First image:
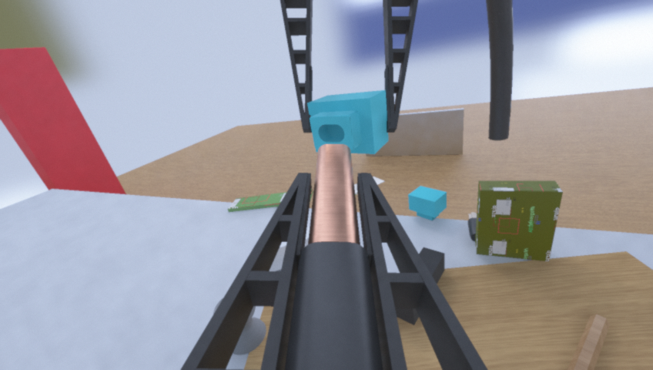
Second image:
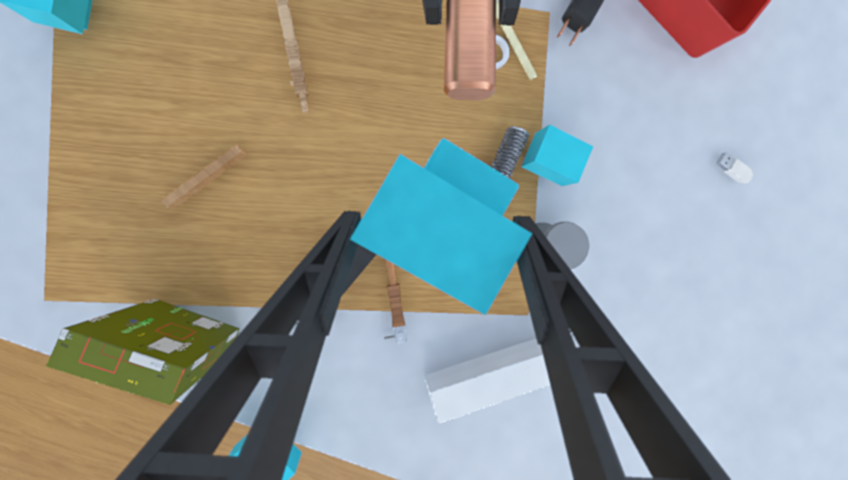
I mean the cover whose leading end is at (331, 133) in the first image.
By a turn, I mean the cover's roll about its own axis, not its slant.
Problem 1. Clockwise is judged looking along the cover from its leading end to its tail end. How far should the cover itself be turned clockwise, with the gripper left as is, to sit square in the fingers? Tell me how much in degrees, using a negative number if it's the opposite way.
9

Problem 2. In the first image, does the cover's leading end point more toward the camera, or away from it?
toward

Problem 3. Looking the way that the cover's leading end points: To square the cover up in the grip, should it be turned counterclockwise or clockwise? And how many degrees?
counterclockwise, 9°

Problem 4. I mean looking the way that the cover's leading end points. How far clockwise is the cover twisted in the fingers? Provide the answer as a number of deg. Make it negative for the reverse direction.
9

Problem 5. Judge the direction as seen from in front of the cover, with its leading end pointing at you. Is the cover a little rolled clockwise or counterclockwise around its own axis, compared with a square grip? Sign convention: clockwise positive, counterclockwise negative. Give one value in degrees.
-9
